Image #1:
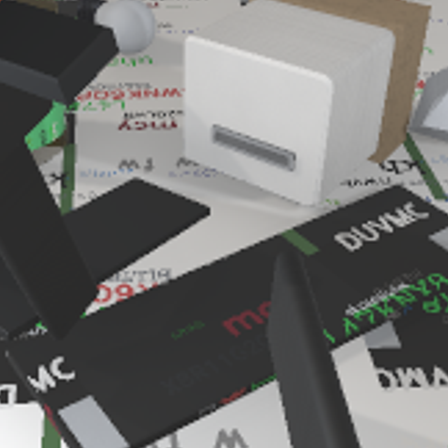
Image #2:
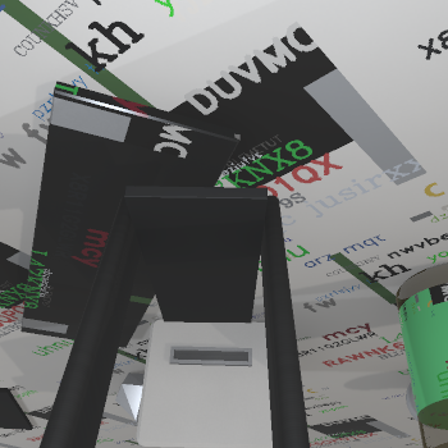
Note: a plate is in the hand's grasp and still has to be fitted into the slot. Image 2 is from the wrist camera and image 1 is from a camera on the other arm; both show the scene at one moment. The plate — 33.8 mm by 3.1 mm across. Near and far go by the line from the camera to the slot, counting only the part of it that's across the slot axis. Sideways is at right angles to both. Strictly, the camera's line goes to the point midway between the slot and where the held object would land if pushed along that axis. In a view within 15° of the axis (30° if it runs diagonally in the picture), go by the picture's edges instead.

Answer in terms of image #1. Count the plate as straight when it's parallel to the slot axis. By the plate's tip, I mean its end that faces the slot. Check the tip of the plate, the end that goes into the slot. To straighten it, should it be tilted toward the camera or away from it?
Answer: Toward the camera
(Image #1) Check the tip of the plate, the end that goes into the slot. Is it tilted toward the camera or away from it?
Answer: Away from it
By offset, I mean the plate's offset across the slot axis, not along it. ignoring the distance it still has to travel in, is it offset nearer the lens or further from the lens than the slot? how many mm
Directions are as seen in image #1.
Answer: nearer the lens, 4.3 mm
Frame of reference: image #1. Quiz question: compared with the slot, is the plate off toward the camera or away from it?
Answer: Toward it
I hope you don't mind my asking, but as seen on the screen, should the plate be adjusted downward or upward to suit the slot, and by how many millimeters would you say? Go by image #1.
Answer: Downward, 3.7 mm
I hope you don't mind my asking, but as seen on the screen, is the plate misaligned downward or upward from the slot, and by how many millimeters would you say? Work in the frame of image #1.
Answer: Upward, 3.7 mm
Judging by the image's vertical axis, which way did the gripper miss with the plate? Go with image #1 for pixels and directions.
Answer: Up
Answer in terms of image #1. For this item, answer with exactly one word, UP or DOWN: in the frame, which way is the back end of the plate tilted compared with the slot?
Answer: UP
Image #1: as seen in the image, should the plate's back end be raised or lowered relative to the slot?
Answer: it should be lowered.
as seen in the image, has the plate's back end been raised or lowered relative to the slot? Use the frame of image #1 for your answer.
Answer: it's been raised.
